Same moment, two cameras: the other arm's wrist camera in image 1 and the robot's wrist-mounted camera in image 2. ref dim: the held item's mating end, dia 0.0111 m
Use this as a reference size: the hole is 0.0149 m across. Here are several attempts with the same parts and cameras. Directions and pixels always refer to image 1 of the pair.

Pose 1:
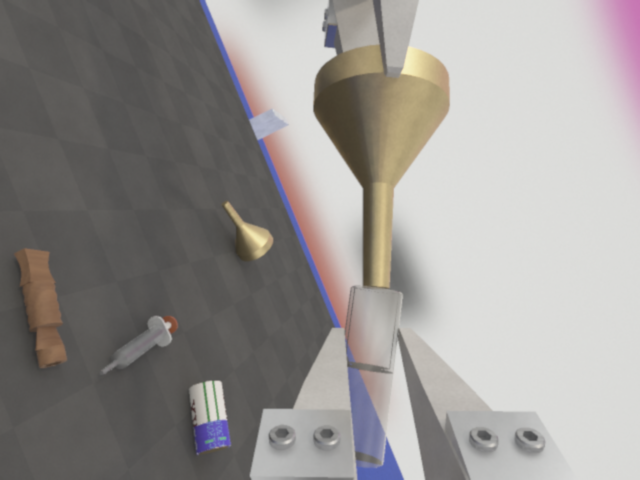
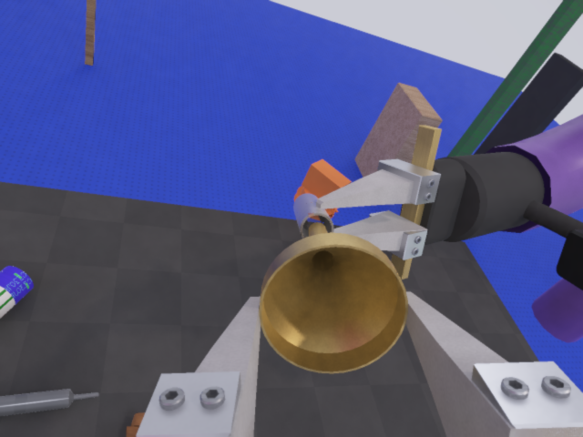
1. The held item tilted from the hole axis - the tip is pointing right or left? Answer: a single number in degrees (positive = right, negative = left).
6

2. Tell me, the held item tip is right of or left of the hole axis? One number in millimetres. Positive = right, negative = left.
-0.3

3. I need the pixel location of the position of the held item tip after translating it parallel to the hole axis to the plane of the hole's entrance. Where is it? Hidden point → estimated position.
x=375, y=289

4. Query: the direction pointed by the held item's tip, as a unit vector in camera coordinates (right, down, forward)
[-0.05, 0.97, -0.22]

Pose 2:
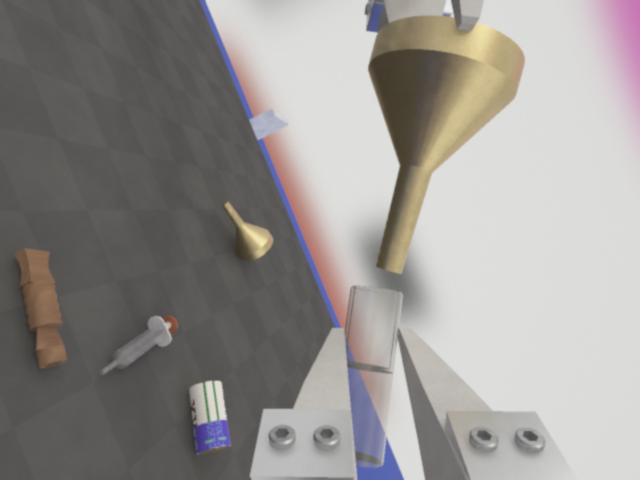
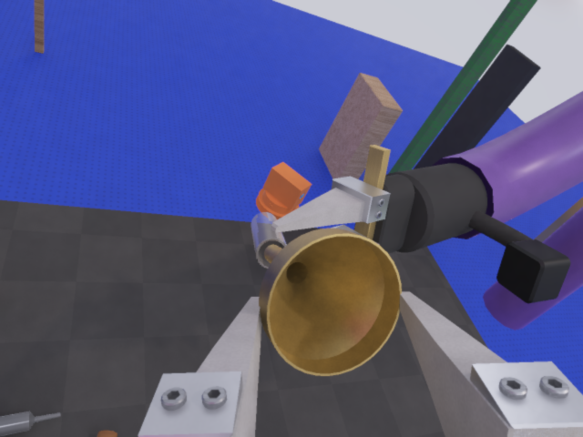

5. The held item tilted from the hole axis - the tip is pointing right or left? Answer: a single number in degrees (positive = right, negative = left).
-8

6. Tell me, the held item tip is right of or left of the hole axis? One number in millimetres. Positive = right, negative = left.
3.1

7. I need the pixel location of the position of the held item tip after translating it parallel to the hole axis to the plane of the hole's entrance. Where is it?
x=385, y=291

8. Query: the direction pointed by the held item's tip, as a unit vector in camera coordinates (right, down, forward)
[-0.26, 0.97, 0.02]

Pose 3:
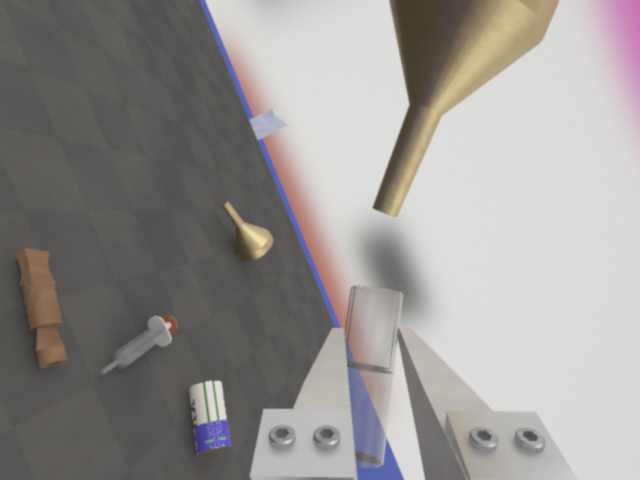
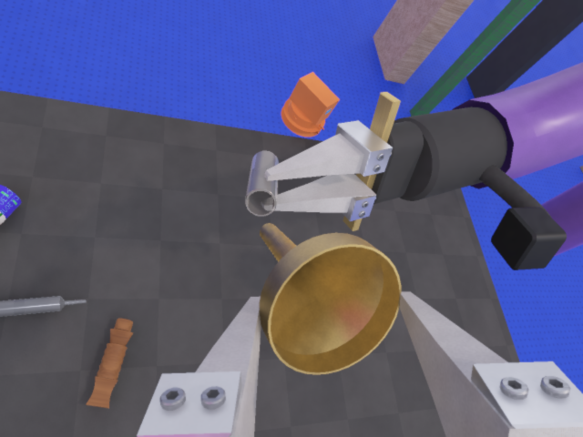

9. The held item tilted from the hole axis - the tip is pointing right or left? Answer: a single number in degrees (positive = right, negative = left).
-14

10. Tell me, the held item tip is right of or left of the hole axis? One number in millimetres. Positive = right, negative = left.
-0.7

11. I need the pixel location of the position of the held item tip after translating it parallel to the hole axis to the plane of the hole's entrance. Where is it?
x=374, y=288

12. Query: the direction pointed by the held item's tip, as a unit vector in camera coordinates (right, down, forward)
[-0.35, 0.92, 0.17]

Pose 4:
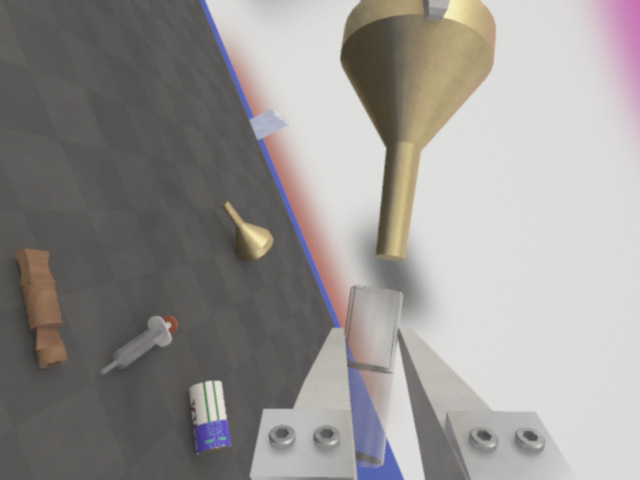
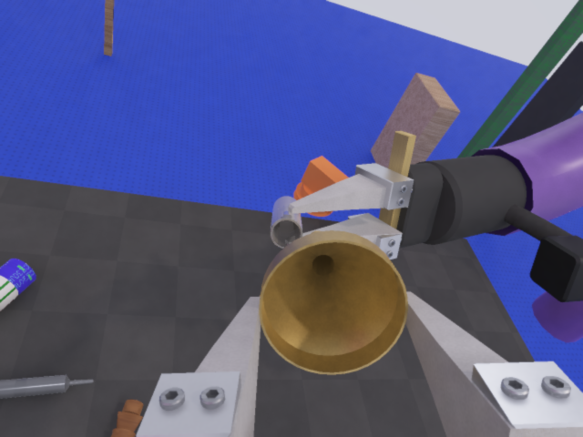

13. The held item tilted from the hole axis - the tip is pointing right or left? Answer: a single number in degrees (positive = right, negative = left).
0

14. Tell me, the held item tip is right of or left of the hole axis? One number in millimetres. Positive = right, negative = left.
2.9

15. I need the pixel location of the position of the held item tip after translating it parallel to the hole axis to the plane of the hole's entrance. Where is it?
x=386, y=286

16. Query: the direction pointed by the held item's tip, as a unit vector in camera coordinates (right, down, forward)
[-0.15, 0.97, -0.18]

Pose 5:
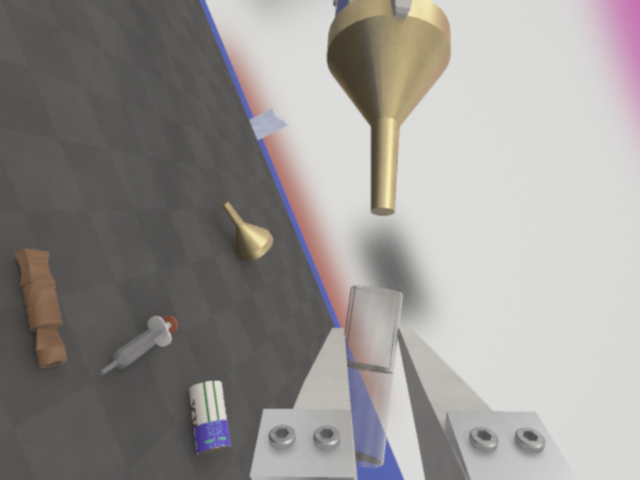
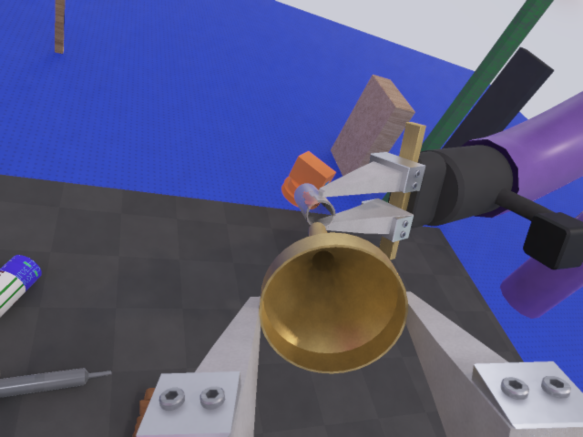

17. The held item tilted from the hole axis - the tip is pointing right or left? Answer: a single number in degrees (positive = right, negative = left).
5

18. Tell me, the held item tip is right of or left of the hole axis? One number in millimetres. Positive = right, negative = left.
-1.4

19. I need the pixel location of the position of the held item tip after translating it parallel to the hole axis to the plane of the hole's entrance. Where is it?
x=372, y=291

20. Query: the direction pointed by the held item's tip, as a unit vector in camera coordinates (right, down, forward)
[-0.07, 0.96, -0.28]

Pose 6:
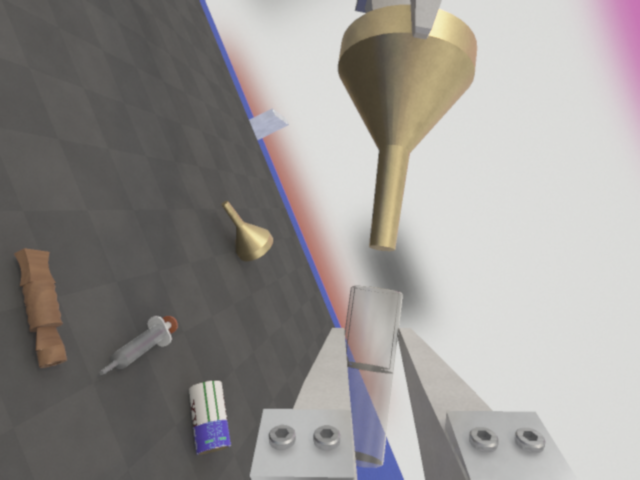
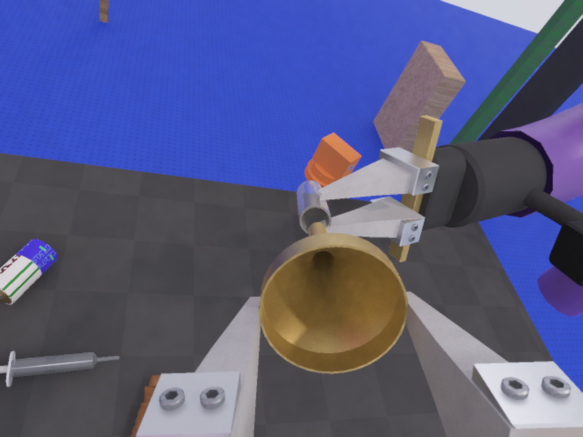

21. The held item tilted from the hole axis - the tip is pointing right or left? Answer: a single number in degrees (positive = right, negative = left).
0

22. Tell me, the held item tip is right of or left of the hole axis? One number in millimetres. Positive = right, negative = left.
0.0

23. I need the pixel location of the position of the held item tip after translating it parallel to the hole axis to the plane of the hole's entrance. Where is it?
x=376, y=289

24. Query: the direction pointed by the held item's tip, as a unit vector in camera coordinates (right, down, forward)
[-0.15, 0.97, -0.18]
